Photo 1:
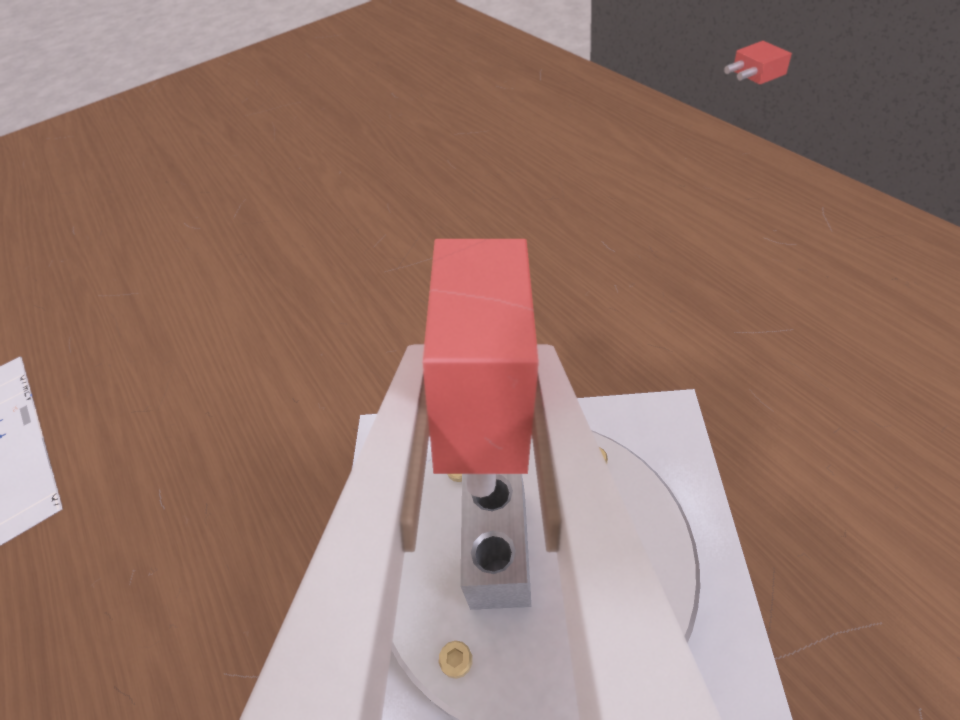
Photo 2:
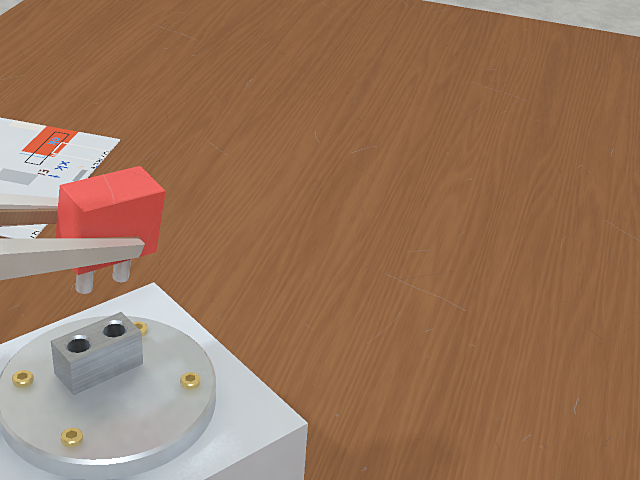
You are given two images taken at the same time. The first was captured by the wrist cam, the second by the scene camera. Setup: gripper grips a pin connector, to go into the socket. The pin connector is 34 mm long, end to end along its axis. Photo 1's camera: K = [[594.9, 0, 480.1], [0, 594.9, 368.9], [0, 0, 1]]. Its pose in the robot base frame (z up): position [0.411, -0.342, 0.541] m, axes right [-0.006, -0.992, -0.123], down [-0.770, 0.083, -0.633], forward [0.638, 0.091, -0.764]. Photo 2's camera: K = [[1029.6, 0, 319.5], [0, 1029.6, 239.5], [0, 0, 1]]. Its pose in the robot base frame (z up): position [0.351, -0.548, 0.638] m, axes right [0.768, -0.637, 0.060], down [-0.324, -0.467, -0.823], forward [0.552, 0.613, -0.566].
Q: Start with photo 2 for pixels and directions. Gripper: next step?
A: Tilt the pin connector's back end 8 deg left and 4 deg away from the camera, pivoting on its tip. Move the pin connector 2.9 mm left and 1.4 mm toward the camera. Then guide it straight in.
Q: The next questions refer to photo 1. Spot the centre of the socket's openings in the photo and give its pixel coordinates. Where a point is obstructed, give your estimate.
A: [492, 520]
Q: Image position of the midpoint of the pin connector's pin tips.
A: [480, 454]
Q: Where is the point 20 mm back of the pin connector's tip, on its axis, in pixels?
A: [480, 369]
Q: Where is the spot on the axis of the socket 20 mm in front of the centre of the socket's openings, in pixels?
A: [479, 466]
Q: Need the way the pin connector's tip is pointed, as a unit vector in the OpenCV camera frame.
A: [0.00, 0.71, 0.71]
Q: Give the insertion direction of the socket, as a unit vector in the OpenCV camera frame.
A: [0.12, 0.63, 0.76]
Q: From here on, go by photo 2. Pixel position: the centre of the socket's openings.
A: [96, 336]
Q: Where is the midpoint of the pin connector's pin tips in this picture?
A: [102, 282]
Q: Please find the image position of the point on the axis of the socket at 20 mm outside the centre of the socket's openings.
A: [92, 282]
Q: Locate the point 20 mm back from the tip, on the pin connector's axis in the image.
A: [108, 227]
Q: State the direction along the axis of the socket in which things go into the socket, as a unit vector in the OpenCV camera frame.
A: [-0.06, 0.82, 0.57]
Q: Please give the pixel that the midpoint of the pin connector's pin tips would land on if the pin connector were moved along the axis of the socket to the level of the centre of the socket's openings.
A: [106, 332]
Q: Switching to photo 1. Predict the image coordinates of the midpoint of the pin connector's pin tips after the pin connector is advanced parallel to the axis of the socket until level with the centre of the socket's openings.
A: [492, 505]
